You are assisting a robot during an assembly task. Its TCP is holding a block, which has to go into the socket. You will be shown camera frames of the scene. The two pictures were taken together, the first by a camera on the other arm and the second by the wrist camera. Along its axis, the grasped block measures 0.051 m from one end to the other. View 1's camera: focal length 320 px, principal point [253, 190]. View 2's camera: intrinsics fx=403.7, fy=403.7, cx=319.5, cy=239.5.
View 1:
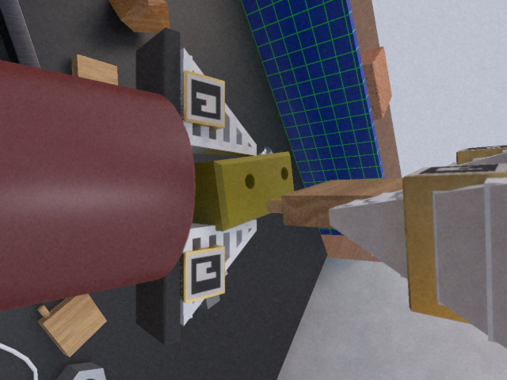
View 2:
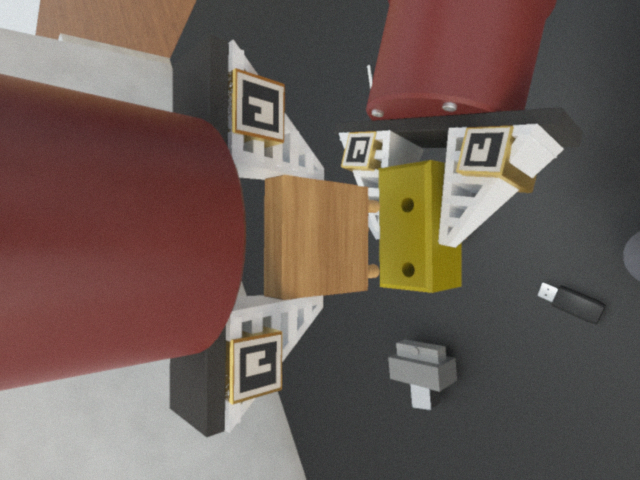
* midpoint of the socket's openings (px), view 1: [268, 177]
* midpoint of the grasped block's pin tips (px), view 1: [288, 199]
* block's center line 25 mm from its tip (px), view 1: [344, 200]
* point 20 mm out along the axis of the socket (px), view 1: [310, 174]
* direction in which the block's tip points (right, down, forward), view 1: [-0.77, 0.01, 0.64]
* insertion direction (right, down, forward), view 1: [-0.79, 0.03, 0.61]
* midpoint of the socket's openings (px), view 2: [407, 237]
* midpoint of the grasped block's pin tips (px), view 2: [375, 238]
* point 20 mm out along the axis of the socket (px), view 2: [376, 238]
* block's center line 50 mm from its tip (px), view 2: [276, 237]
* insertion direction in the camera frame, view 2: [0.73, -0.03, 0.68]
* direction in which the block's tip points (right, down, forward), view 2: [0.74, 0.01, 0.67]
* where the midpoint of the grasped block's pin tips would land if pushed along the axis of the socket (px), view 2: [388, 238]
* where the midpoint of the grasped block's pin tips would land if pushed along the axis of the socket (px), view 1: [271, 199]
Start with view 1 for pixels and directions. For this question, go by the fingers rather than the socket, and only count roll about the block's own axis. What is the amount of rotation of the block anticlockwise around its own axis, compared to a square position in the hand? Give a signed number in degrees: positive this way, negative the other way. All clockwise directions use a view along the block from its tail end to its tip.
0
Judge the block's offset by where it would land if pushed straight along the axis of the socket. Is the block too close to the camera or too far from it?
Too far
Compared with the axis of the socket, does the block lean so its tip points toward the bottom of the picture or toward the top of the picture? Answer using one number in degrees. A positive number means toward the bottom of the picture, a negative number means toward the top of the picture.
-1
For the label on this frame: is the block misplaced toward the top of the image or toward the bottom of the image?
Bottom
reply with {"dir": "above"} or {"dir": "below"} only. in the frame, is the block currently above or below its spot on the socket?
{"dir": "below"}
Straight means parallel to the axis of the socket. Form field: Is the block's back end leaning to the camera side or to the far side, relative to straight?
The back end leans 2° to the camera side.
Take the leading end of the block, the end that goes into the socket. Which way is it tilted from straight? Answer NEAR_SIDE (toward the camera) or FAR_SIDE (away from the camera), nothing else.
FAR_SIDE
